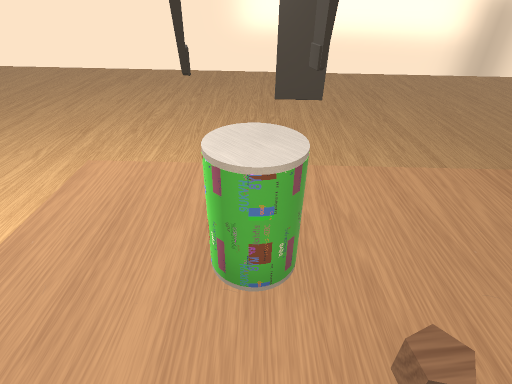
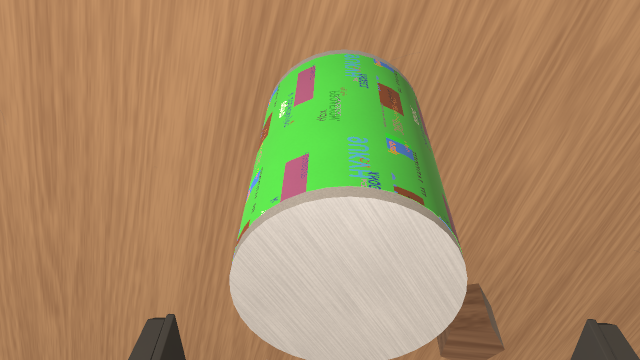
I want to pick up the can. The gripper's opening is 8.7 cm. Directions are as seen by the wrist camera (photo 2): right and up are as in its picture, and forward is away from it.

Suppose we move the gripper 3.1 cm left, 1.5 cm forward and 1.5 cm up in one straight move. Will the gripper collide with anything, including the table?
No
